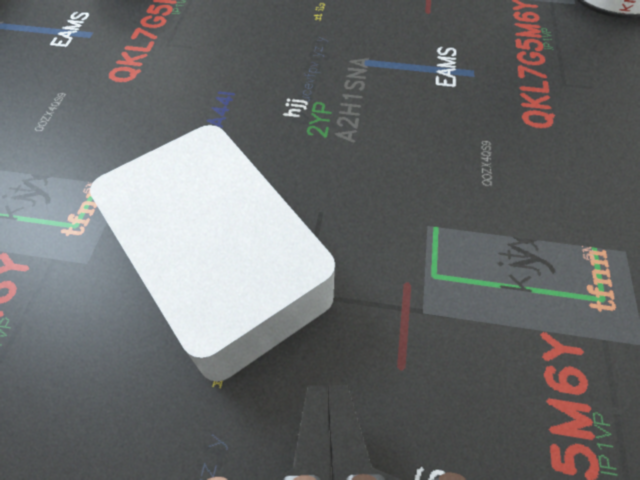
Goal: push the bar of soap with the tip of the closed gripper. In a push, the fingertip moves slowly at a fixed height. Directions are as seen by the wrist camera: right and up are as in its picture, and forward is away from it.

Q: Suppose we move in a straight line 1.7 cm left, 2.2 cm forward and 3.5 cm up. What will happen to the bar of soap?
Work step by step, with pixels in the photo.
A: The push goes from (328, 422) to (277, 291).
In the photo, it goes mostly up.
The center of mass is at (213, 242). Projected to the push's height, it's at (215, 247).
The push's line passes right of the center of mass.
Pushing up, right of the center of mass, turns it counterclockwise.
Answer: It slides, and turns counterclockwise by about 10° (seen from above).

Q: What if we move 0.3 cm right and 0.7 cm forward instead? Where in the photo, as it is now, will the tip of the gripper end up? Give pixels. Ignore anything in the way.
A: (338, 412)
